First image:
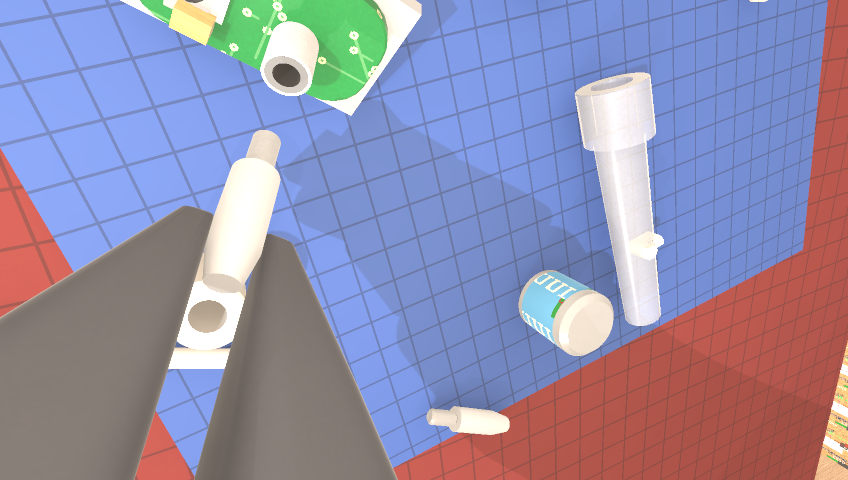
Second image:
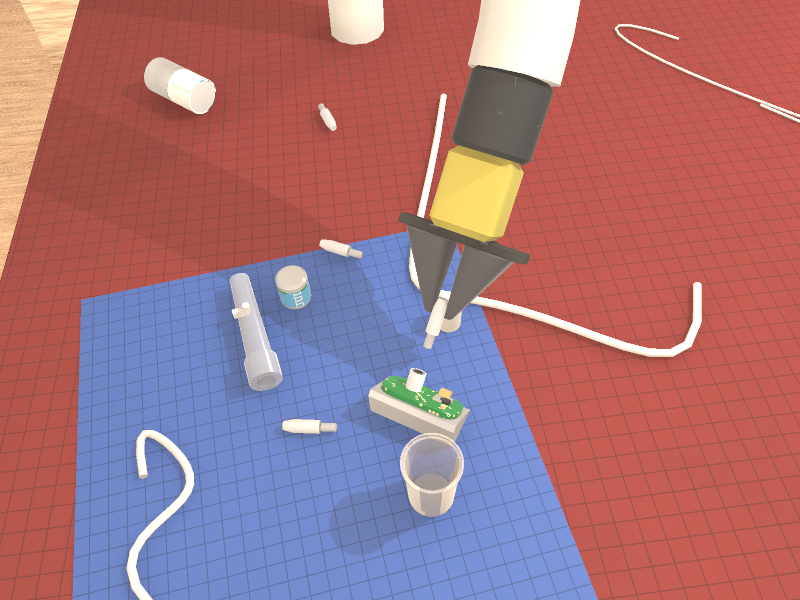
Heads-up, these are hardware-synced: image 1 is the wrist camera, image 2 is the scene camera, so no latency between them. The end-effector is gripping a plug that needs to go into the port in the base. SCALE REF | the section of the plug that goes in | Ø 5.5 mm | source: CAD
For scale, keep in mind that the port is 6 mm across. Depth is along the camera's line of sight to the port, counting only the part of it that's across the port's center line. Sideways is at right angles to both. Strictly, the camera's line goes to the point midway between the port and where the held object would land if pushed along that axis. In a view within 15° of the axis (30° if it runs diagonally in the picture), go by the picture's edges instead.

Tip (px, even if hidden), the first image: (267, 138)
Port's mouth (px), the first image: (286, 75)
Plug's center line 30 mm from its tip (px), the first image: (230, 257)
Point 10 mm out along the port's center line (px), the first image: (278, 105)
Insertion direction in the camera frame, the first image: [0.00, -0.82, 0.58]
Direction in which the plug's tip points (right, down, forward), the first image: [-0.01, -0.78, 0.62]
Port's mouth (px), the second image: (418, 371)
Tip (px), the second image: (427, 347)
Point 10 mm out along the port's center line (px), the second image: (422, 357)
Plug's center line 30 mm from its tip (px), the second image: (440, 306)
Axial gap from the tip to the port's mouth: 16.3 mm
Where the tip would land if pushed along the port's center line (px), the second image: (419, 370)
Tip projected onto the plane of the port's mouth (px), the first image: (281, 87)
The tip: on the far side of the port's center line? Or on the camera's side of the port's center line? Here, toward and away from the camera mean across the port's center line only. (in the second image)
Far side
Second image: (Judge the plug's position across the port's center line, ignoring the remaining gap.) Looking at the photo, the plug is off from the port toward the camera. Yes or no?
No
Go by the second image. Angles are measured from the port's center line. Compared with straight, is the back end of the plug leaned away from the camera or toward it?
Toward the camera
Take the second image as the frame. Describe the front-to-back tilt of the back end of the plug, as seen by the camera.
Leaning toward the camera
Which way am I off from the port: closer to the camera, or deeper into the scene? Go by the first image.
Deeper into the scene.
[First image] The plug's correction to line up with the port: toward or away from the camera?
Toward
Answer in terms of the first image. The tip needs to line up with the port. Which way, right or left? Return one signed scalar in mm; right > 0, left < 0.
0.2
